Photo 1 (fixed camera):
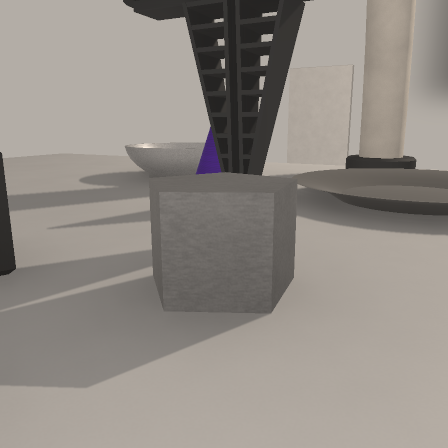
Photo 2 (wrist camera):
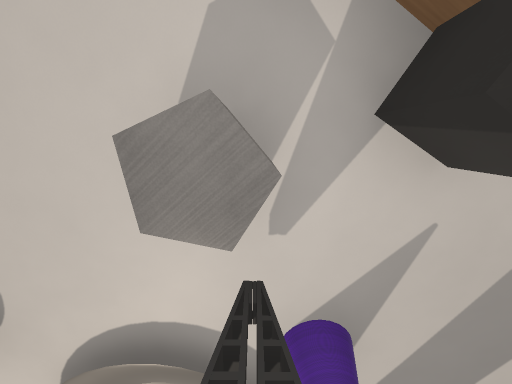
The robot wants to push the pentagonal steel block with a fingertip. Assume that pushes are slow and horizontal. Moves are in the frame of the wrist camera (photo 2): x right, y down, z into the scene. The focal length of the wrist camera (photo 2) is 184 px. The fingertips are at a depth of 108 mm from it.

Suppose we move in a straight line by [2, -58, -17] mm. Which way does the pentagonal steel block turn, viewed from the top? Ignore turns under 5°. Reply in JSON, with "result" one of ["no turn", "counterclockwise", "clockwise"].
{"result": "counterclockwise"}

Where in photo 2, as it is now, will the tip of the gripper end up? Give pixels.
[256, 192]

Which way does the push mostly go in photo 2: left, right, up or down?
up

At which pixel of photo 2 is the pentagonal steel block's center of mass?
[209, 172]

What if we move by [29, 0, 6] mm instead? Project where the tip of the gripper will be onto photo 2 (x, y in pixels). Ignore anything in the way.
[300, 286]

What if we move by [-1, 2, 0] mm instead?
[251, 294]

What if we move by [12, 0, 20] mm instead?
[270, 275]
